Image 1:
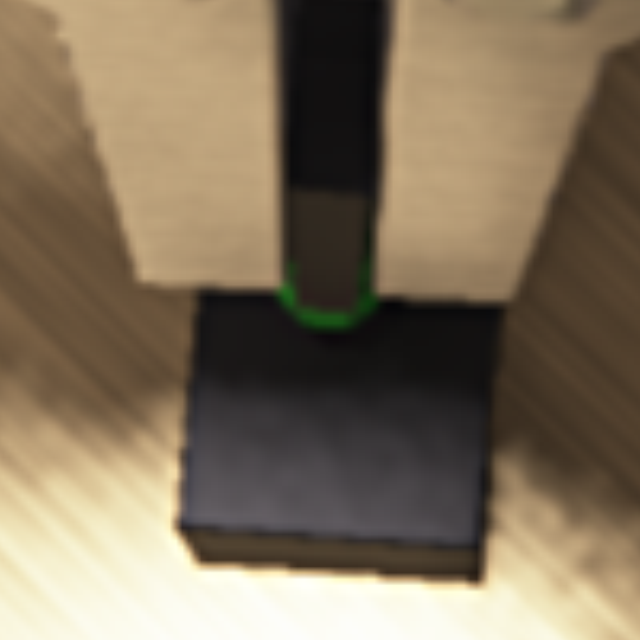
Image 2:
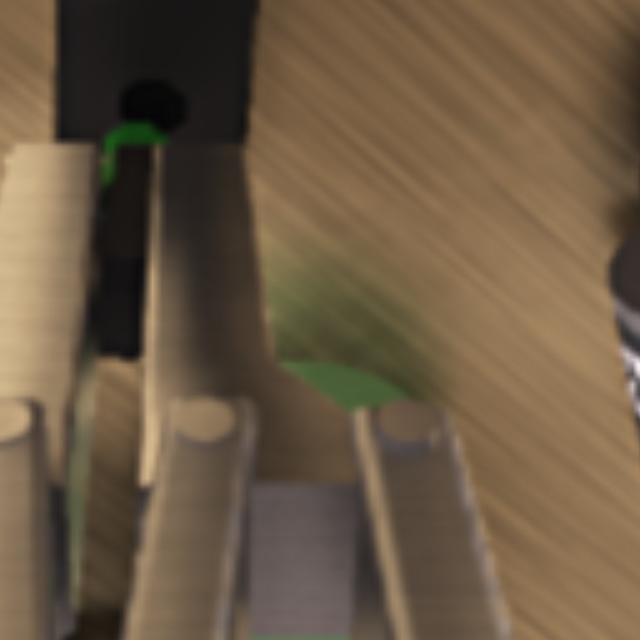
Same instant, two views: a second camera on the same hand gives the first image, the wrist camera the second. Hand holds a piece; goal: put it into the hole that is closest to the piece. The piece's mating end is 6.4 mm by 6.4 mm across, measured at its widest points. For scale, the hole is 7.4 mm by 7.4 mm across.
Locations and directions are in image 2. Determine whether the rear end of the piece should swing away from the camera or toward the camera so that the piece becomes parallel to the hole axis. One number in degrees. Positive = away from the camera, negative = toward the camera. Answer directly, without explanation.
3.6
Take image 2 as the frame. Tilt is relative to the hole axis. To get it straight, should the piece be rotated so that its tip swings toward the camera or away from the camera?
Toward the camera
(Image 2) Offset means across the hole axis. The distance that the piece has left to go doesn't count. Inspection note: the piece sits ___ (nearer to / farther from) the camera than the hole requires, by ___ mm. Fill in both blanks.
Farther from, 1.3 mm
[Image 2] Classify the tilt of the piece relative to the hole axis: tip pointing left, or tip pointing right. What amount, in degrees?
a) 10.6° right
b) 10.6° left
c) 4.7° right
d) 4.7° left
d
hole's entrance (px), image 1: (352, 298)
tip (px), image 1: (329, 282)
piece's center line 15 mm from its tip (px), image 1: (332, 181)
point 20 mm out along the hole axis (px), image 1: (327, 180)
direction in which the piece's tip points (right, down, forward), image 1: [-0.14, 0.20, 0.97]
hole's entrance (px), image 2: (152, 107)
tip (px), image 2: (136, 148)
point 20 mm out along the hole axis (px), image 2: (127, 226)
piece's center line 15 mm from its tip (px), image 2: (130, 235)
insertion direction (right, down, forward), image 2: [0.09, -0.54, 0.84]
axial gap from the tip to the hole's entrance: 5.8 mm
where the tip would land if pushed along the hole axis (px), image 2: (143, 115)
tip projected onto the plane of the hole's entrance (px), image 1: (336, 313)
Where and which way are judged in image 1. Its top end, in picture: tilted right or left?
right
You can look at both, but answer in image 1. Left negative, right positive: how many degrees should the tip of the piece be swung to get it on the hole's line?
5.7°
